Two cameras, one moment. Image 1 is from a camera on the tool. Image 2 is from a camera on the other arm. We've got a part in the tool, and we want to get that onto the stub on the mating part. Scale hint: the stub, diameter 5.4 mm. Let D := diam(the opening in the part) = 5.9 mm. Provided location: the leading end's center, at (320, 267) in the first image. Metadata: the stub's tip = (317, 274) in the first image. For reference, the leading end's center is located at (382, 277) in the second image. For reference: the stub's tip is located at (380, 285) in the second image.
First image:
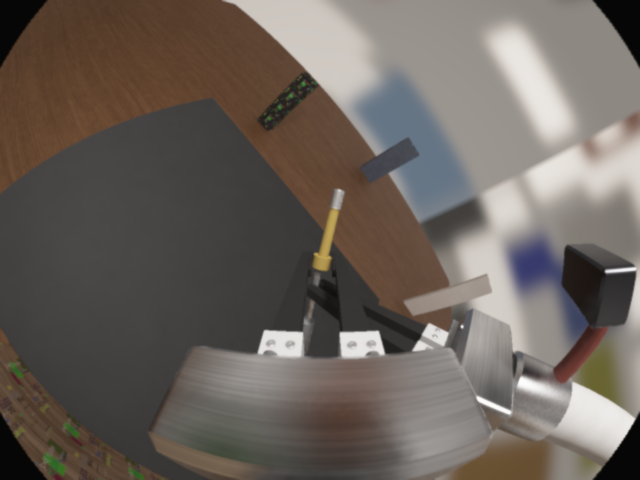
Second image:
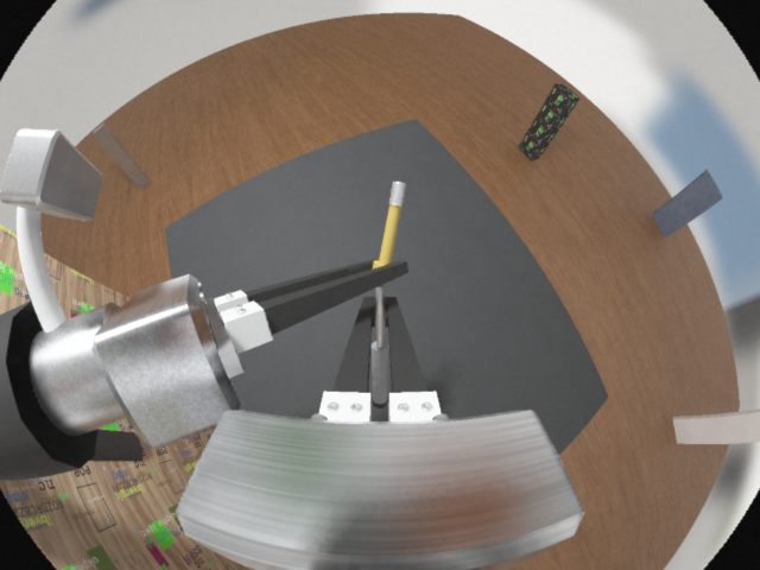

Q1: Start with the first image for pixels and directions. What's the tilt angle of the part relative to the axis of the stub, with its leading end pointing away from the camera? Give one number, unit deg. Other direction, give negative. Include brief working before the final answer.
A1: If it were straight, the part would be seen about 63° from end-on
It's seen about 74° from end-on
Its rear end leans 74 - 63 = 11° further from the camera, so its leading end points nearer to the camera
Answer: -11

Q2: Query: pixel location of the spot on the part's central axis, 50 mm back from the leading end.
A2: (335, 203)

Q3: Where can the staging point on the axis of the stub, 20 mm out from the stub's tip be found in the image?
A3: (322, 250)

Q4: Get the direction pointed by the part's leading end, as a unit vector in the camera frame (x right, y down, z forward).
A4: [-0.23, 0.96, 0.16]

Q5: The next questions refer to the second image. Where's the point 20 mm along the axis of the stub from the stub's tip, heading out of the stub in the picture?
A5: (380, 255)

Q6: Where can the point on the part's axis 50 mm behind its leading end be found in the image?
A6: (396, 199)

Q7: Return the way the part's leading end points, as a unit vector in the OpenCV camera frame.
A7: [-0.18, 0.93, 0.31]

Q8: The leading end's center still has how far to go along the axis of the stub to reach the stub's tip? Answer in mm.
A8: 5.6 mm

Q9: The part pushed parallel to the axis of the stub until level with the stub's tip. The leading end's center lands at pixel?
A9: (382, 286)

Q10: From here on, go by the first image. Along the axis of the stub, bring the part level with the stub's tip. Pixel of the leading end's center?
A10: (318, 273)
